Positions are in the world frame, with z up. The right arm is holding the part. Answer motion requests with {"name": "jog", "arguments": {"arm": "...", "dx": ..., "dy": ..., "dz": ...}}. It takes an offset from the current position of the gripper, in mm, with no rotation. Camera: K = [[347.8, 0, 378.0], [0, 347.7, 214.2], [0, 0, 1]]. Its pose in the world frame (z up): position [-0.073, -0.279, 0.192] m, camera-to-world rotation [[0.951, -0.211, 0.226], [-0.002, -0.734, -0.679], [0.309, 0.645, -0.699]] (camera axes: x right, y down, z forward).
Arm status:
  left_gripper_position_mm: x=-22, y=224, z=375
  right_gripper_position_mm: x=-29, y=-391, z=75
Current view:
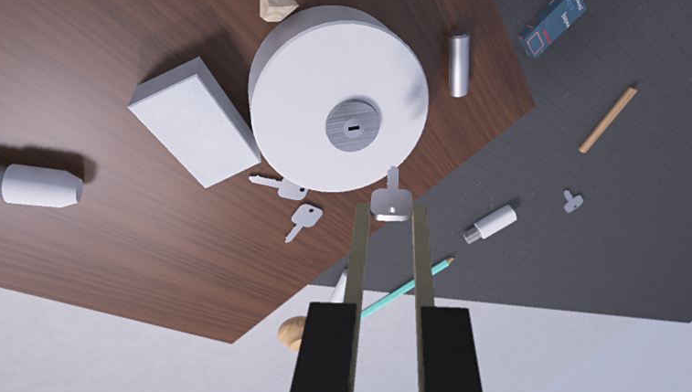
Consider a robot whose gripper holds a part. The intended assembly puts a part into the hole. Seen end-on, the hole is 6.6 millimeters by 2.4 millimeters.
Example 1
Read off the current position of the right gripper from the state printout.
x=-29, y=-391, z=75
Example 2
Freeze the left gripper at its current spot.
{"name": "jog", "arguments": {"arm": "left", "dx": 0, "dy": 0, "dz": 0}}
